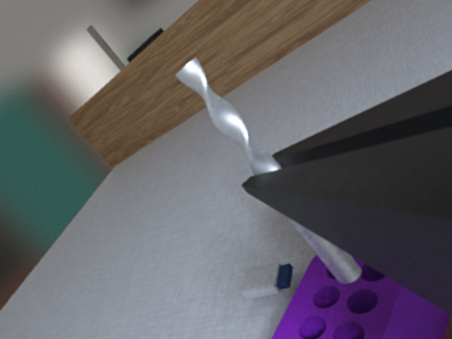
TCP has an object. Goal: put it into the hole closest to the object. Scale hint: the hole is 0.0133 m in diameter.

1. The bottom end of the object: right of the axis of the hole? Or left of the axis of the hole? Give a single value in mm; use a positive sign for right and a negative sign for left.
3

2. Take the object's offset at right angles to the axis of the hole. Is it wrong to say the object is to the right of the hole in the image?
No

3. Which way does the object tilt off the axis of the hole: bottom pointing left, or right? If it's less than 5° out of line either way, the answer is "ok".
ok

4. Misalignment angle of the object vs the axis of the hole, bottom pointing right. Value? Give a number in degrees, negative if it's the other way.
0

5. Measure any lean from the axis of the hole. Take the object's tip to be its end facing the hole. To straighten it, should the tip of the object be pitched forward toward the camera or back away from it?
The tip should be pitched back away from the camera.

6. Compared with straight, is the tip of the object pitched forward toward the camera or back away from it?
The tip is pitched forward toward the camera.

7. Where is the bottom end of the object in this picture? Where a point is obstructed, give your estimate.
(350, 276)

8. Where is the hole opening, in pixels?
(362, 301)

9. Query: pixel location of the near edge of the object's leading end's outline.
(354, 281)

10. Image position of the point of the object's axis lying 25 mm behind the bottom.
(316, 232)

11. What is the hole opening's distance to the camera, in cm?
19.8 cm

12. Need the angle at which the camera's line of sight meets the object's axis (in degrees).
58

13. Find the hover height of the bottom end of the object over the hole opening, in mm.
14

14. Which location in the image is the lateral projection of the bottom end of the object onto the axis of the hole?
(345, 280)

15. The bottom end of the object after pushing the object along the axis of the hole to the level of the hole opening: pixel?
(367, 298)

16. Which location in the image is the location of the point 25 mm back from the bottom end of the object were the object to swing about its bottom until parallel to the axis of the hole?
(319, 236)
